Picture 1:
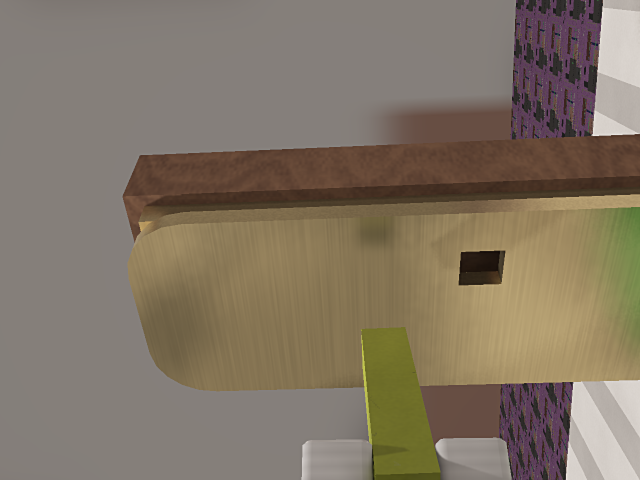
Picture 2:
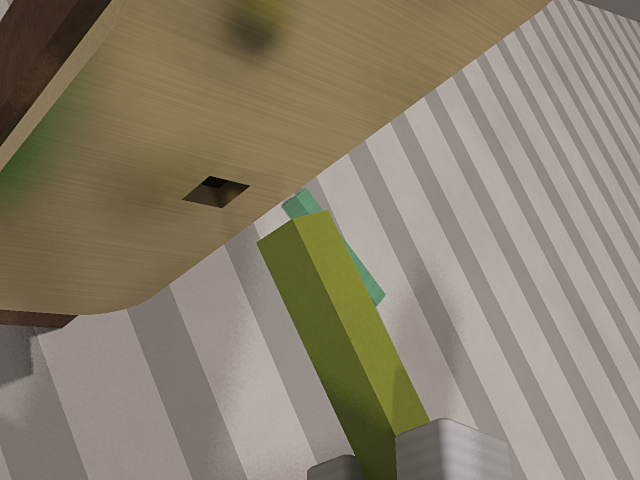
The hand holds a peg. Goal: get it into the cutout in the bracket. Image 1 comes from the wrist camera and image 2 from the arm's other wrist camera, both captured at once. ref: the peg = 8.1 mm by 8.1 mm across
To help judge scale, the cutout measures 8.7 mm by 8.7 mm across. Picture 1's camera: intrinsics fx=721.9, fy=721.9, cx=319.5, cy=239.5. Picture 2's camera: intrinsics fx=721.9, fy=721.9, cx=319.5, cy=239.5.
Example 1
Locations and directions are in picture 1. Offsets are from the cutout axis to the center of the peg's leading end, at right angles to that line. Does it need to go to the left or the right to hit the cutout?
right

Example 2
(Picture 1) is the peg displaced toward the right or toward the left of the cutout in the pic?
toward the left
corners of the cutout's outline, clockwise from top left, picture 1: (460, 251), (505, 250), (501, 284), (458, 285)

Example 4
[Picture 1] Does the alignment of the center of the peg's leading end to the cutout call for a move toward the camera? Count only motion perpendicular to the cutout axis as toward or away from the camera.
yes

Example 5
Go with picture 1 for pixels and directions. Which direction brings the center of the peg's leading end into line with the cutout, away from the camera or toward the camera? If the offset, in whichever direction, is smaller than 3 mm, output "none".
none
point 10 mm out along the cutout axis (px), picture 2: (224, 243)
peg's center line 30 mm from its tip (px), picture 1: (397, 435)
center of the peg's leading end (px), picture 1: (383, 348)

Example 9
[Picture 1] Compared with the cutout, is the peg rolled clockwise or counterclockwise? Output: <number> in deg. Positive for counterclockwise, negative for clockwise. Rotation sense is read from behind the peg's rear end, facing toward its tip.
0
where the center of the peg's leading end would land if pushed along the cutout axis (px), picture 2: (271, 125)
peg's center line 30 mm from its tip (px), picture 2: (383, 418)
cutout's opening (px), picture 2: (216, 192)

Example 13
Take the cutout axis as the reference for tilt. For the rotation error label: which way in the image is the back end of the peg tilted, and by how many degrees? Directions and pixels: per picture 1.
Right, 4°

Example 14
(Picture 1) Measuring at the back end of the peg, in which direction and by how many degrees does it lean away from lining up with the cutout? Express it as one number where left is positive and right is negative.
-4°
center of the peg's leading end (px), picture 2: (292, 226)

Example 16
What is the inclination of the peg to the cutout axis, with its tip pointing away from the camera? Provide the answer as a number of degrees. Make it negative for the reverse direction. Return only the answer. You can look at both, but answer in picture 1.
20

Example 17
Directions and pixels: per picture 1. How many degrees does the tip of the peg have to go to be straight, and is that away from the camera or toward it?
20°, toward the camera
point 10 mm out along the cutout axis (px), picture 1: (490, 301)
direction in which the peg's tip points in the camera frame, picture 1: [0.02, -0.28, 0.96]
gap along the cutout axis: 17.5 mm
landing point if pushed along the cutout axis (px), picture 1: (379, 286)
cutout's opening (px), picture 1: (481, 268)
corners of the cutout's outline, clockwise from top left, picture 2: (181, 199), (209, 175), (250, 185), (222, 208)
